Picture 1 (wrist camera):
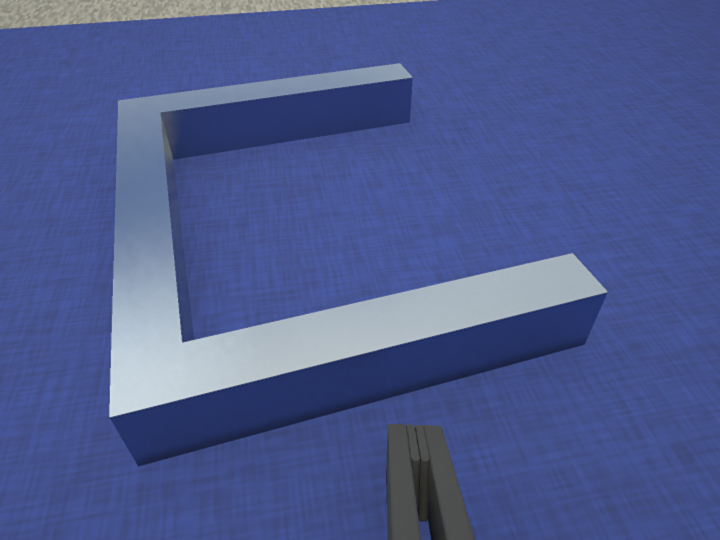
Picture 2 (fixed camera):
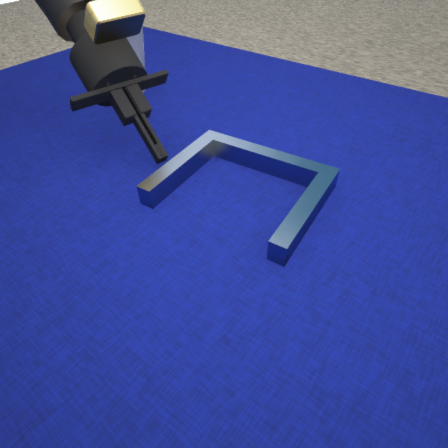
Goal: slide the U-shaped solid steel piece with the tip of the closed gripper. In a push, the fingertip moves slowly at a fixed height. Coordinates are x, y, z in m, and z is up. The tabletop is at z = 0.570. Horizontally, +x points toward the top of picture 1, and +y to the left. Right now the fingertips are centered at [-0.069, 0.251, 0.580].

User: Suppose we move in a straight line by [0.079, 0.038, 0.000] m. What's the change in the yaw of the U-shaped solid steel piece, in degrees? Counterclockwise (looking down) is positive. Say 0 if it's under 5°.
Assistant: 0
